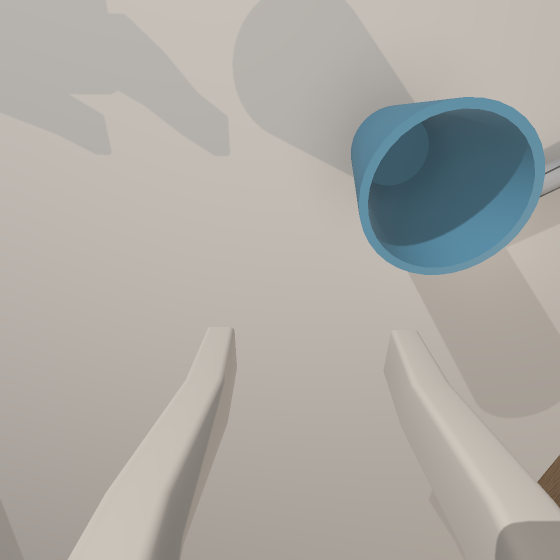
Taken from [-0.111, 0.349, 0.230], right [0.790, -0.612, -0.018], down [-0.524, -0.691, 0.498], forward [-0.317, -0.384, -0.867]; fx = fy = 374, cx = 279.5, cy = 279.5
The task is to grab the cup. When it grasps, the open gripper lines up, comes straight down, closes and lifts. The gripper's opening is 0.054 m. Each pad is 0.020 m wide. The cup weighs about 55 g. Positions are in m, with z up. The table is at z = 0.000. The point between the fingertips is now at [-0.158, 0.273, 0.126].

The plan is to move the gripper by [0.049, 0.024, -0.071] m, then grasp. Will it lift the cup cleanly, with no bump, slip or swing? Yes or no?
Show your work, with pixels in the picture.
Open fingertips: [300, 165] and [418, 166]
Their height above the table: 0.055 m
Way in: clear.
The fingers overlap it by 0.035 m from their tips.
Width at the pads: 0.008 m
Once gripped, the pads press on it about 15° from head-on.
Weight: about 55 g
Center of mass: [413, 167], 0.029 m horizontally from the middle of where it's gripped
The pads can hold that.
Answer: Yes
